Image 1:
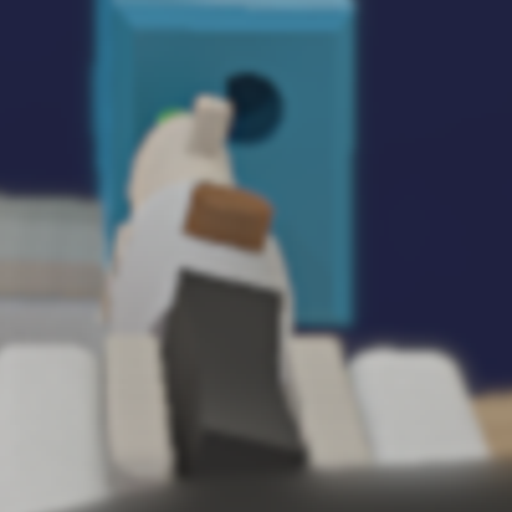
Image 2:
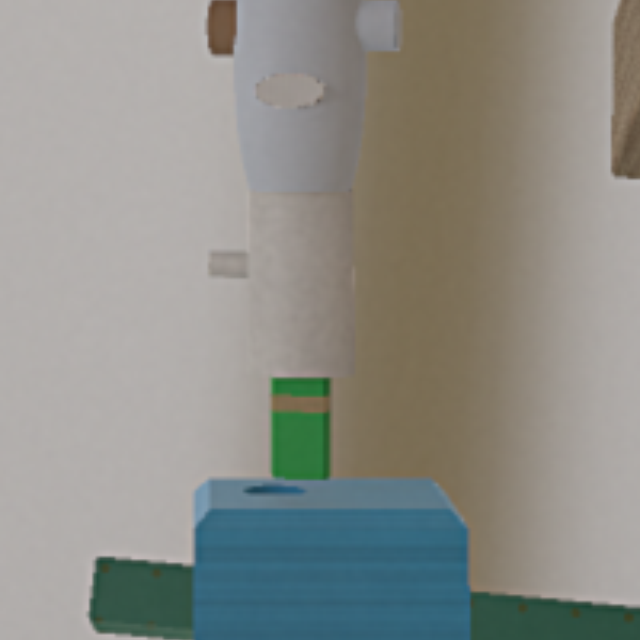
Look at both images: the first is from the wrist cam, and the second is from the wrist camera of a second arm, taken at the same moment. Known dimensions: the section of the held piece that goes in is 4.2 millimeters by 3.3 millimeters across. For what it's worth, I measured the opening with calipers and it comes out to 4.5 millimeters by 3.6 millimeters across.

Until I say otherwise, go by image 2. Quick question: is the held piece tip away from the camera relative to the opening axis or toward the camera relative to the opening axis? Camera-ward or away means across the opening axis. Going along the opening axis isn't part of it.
Toward
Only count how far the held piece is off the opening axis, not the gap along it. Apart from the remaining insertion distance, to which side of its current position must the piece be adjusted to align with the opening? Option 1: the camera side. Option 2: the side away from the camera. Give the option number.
2
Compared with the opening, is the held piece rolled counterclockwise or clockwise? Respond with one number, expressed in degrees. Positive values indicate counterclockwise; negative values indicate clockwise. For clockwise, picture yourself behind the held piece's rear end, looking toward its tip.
-13
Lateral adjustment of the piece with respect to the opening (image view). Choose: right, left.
Left
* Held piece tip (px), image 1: [173, 145]
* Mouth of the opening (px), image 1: [247, 109]
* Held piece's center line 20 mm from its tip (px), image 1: [190, 250]
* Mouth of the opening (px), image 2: [274, 490]
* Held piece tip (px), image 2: [301, 476]
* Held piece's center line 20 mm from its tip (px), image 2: [300, 190]
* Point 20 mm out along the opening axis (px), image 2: [273, 212]
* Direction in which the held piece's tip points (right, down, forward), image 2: [0.00, 1.00, -0.06]
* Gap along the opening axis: 0.18 cm
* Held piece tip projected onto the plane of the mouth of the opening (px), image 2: [301, 502]
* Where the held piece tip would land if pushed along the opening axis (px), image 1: [172, 137]
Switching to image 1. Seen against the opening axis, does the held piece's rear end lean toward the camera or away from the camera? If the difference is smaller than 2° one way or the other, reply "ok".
ok
